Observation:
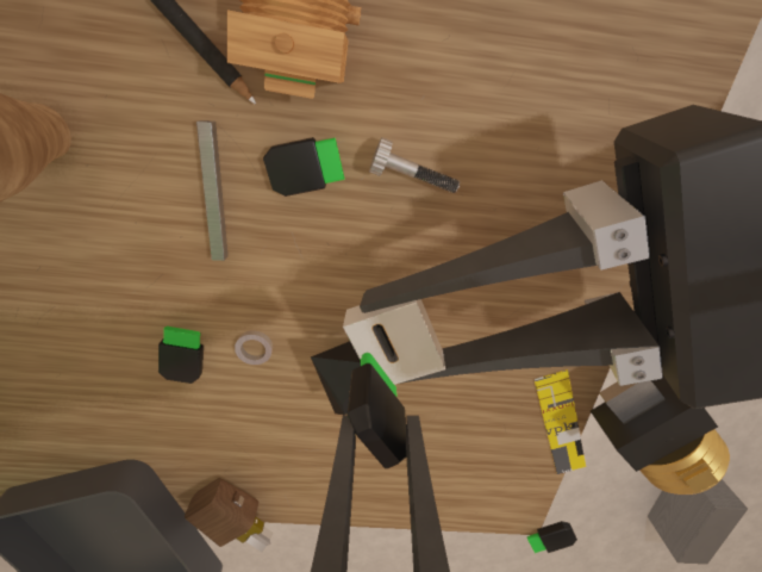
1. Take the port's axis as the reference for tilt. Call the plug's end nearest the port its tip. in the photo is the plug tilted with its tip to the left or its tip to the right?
left
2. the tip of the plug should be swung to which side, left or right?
right
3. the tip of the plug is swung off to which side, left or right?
left
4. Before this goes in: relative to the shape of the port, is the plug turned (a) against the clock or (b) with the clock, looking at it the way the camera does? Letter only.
a
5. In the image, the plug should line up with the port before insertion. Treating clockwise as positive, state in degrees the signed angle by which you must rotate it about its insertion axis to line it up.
+9°
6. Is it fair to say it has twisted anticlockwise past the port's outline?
Yes
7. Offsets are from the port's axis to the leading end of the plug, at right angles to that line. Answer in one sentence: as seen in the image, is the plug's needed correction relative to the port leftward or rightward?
Its needed correction is rightward.
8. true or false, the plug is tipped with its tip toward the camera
false
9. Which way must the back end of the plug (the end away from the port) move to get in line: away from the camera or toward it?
Away from the camera
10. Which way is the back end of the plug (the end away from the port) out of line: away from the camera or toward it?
Toward it
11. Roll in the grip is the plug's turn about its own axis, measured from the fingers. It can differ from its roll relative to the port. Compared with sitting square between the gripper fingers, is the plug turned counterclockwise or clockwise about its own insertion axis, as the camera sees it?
Counterclockwise
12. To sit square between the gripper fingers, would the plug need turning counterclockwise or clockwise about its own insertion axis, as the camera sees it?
Clockwise
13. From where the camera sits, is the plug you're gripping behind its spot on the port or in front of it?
In front
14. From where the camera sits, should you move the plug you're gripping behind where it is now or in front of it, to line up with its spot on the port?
Behind
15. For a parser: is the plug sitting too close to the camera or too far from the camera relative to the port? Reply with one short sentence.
It is too close to the camera.
